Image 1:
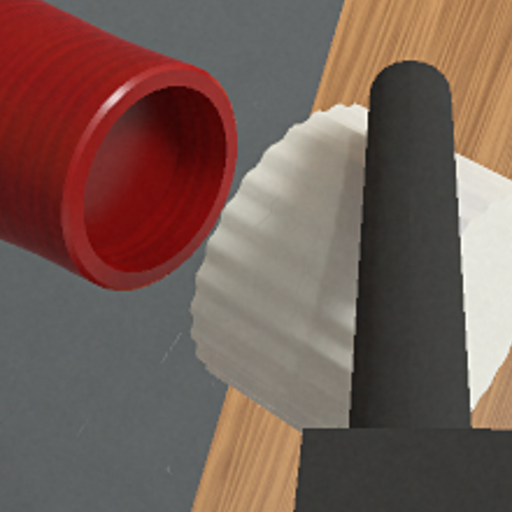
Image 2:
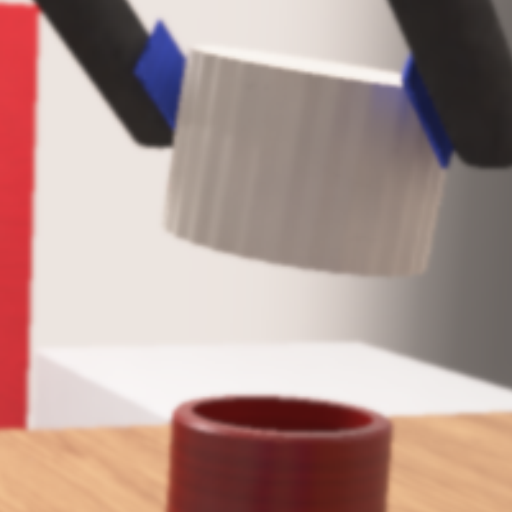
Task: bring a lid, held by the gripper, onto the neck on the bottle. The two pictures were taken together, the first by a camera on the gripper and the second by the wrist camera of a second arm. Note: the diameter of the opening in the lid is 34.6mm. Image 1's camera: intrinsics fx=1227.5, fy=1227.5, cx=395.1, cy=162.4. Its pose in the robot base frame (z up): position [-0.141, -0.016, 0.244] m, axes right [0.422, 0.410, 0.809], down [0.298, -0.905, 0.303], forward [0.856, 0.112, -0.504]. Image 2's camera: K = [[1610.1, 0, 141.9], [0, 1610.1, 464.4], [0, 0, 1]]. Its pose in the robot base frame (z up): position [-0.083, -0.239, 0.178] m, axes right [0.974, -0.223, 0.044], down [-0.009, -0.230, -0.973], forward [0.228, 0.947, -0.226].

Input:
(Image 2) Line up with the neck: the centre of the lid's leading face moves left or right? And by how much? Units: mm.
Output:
0.0 mm
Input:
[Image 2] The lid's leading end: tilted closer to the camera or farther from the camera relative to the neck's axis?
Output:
farther
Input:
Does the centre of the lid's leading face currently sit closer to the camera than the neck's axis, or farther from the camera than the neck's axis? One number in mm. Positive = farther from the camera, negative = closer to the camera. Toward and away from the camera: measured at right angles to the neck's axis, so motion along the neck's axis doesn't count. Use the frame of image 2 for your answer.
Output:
-0.3
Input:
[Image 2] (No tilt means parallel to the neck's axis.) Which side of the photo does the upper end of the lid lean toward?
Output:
The right.
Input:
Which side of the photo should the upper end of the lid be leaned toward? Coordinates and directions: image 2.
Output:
The left.
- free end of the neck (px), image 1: x=159, y=180
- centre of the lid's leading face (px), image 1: x=297, y=243
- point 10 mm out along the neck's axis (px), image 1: x=211, y=203
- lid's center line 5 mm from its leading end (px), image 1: x=327, y=260
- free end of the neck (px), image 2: x=281, y=414
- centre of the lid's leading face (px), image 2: x=293, y=245
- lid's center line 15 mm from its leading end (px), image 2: x=311, y=143
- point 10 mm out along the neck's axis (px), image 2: x=286, y=348
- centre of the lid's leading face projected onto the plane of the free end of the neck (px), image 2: x=282, y=414
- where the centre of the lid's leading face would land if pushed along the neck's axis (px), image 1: x=158, y=182
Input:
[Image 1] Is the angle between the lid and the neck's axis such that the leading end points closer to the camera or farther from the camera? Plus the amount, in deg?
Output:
5° closer
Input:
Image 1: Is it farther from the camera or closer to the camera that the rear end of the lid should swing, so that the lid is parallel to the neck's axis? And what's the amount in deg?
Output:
5° closer
